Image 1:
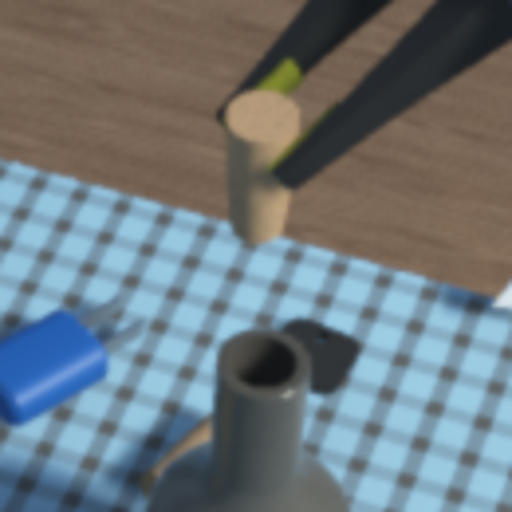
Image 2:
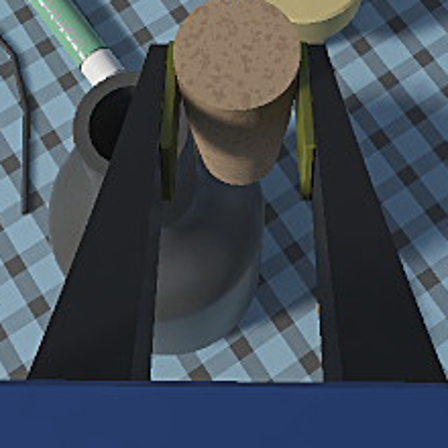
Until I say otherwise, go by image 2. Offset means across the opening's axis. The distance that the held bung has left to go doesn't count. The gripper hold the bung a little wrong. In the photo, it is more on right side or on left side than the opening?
Right side
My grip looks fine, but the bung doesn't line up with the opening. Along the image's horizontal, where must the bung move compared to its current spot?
To the left of it.
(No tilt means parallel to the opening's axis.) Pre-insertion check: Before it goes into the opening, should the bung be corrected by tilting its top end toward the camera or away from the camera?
Its top end should be tilted 2° toward the camera.
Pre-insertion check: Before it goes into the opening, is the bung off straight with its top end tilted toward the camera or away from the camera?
Its top end is tilted 2° away from the camera.
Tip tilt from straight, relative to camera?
2° toward the camera.
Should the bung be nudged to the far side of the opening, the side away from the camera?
Yes
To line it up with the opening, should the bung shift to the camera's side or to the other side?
the other side
